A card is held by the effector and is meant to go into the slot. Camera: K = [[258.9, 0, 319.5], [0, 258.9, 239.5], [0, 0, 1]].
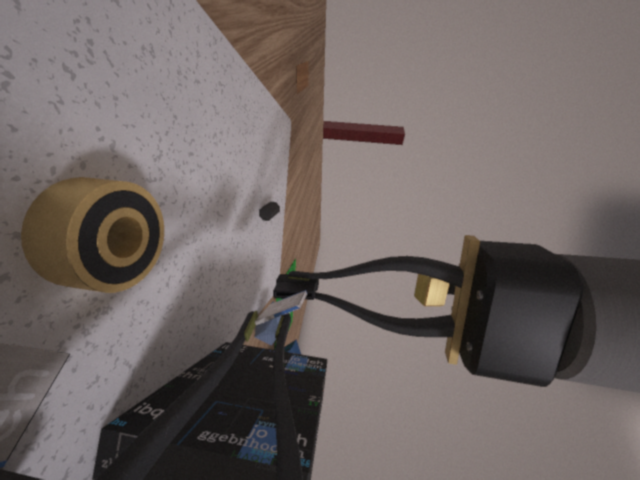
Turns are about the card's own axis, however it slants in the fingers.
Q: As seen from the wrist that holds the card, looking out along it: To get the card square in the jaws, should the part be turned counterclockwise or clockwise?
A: clockwise
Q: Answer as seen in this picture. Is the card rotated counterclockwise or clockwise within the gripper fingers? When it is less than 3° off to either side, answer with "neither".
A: counterclockwise
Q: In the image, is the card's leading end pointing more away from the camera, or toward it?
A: away
